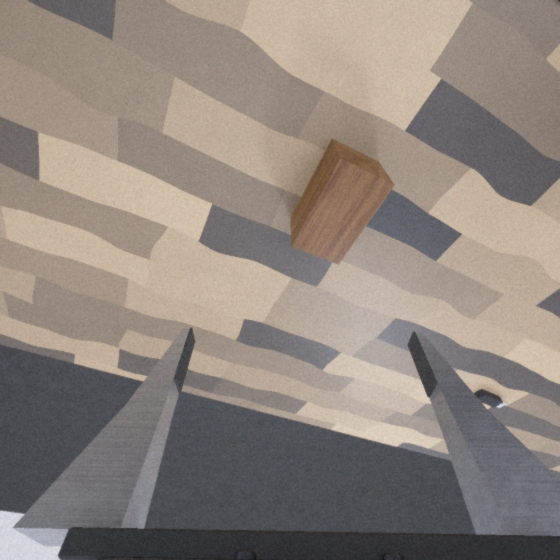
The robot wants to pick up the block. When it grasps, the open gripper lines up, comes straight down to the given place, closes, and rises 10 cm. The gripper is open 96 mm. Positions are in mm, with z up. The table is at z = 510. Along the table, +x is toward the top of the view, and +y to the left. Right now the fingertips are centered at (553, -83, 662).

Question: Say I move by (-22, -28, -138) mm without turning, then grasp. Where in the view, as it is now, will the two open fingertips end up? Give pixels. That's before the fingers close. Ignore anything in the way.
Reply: (269, 225) and (385, 227)

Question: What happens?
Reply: It's held firmly, and lifts cleanly.
